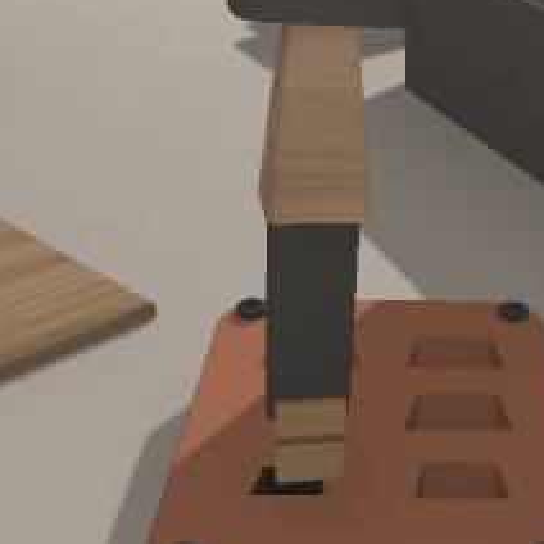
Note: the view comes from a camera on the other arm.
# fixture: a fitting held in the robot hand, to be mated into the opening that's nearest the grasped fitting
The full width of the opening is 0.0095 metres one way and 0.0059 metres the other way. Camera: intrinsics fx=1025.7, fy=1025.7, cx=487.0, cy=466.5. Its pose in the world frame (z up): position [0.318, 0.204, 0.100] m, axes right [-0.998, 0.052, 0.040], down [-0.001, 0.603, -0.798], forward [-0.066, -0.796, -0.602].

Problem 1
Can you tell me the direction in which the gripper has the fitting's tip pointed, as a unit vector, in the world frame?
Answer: [0.09, -0.05, -0.99]
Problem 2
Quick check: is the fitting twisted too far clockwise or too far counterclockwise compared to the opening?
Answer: counterclockwise
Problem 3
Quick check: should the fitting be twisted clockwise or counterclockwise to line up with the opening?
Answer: clockwise
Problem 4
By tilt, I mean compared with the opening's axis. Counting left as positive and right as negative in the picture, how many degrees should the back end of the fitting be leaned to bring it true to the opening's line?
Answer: 4.9°
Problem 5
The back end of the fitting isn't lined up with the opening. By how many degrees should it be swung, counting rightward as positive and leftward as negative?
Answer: -4.9°
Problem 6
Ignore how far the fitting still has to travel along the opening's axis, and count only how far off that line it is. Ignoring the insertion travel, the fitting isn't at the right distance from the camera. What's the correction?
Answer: Bring it closer to the camera.
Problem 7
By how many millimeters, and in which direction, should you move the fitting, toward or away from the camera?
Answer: 1.3 mm toward the camera
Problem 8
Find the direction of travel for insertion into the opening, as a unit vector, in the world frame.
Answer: [0.00, 0.00, -1.00]
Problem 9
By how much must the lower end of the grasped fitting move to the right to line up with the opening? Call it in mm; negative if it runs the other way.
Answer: -2.2
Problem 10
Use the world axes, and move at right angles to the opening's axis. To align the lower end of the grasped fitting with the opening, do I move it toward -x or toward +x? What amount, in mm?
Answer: 2.0 mm +x
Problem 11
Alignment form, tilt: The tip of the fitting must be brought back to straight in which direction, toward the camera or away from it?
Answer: The tip must be brought back 3.7° toward the camera.
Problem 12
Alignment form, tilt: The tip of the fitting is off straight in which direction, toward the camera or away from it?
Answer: The tip is off straight by 3.7° away from the camera.
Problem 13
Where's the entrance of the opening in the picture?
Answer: (289, 480)
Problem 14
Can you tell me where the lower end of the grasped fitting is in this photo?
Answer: (305, 469)
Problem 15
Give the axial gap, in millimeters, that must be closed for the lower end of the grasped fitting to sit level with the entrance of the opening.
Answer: 0.6 mm
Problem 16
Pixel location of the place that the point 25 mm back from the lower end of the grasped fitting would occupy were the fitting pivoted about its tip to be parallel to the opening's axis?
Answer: (292, 308)
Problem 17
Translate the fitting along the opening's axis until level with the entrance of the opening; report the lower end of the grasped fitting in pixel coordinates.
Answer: (305, 473)
